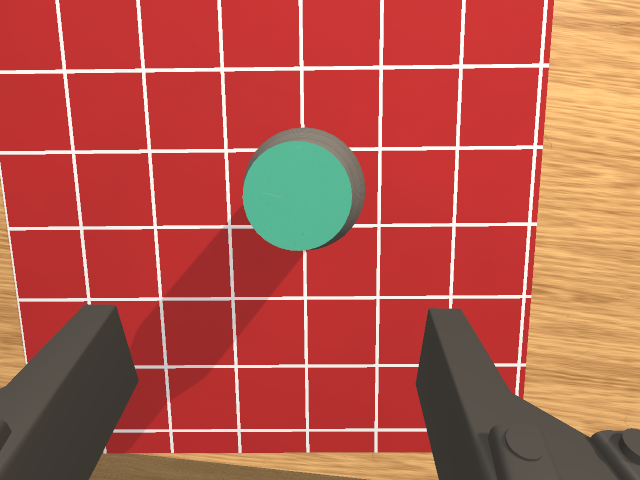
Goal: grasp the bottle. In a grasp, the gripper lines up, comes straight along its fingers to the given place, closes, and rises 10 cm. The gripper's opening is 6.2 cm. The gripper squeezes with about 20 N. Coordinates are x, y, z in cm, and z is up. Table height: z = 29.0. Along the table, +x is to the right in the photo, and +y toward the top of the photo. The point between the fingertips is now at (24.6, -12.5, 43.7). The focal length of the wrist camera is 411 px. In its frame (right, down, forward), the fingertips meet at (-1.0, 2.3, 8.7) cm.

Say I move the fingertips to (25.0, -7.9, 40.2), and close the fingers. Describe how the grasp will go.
It's held firmly, and lifts cleanly.

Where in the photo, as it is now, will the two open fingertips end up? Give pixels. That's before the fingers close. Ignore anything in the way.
(188, 136) and (410, 138)

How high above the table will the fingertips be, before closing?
11.2 cm

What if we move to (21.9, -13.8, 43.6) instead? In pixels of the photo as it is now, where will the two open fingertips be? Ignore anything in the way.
(11, 398) and (292, 402)

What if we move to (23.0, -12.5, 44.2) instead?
(33, 355) and (343, 359)

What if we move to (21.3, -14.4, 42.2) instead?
(35, 386) and (275, 389)
